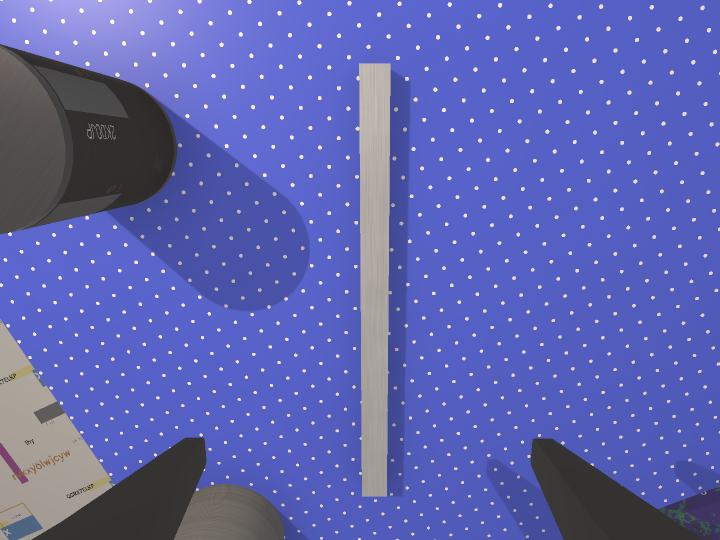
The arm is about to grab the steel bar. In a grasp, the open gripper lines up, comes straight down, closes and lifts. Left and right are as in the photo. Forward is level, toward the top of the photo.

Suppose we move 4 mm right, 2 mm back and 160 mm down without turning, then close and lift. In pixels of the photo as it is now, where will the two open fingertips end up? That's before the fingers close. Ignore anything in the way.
(294, 301) and (454, 301)

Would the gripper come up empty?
No.

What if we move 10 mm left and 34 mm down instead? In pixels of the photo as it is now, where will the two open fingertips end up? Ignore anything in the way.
(208, 395) and (475, 396)

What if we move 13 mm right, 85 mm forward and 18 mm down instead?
(245, 172) and (578, 170)

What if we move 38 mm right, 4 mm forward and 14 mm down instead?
(328, 414) and (631, 415)

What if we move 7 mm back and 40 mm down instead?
(240, 404) and (495, 404)

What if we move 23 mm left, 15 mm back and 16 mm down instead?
(158, 457) and (445, 458)

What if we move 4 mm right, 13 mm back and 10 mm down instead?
(229, 464) and (529, 465)

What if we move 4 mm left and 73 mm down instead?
(248, 354) and (469, 354)
